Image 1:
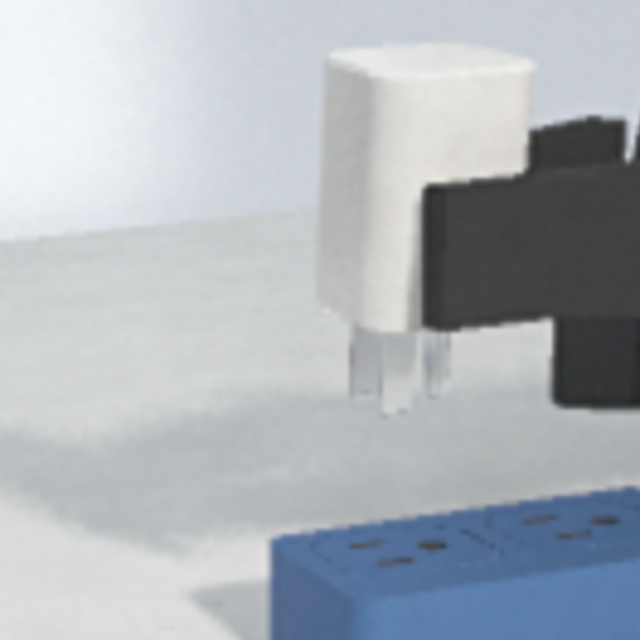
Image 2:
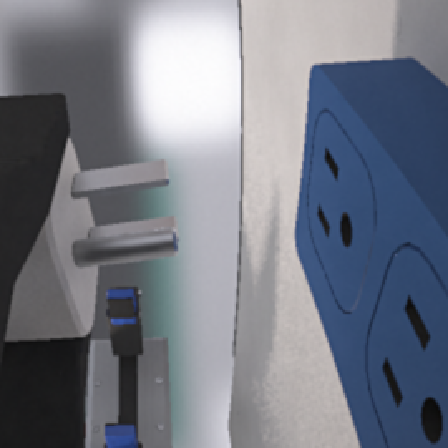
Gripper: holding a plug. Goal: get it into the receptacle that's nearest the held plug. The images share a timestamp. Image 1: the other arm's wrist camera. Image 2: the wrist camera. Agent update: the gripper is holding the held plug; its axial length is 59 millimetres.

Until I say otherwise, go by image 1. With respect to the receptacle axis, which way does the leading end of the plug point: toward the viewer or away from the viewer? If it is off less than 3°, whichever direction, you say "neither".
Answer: Away
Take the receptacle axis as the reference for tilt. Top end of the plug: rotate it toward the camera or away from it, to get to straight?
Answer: Away
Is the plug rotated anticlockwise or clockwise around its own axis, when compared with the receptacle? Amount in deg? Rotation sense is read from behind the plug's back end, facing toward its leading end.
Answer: 0°
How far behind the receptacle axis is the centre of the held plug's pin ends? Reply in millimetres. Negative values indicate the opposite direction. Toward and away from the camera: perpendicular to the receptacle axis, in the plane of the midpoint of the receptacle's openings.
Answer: 1
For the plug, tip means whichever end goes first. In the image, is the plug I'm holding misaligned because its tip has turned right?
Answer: No
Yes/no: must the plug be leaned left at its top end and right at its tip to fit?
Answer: yes
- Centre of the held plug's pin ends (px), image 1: (404, 400)
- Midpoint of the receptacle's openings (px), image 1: (404, 549)
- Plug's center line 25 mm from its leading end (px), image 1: (413, 263)
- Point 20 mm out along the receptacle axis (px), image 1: (407, 447)
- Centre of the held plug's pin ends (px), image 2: (174, 218)
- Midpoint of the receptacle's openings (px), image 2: (335, 209)
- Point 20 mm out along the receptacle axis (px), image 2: (225, 220)
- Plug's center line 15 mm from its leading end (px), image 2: (88, 230)
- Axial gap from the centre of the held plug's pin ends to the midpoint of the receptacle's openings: 29 mm
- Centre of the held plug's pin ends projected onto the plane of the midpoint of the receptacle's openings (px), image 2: (336, 203)
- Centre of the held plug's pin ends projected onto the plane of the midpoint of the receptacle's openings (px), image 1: (401, 548)
